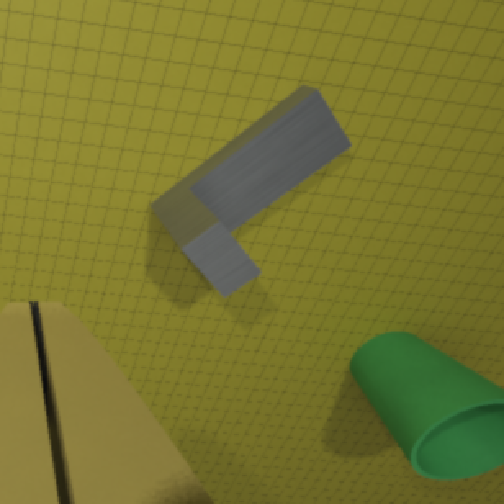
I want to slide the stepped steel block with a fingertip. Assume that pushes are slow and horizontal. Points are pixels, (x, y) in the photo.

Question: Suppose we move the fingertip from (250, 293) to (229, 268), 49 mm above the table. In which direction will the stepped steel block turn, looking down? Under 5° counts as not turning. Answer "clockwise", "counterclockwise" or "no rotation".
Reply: clockwise
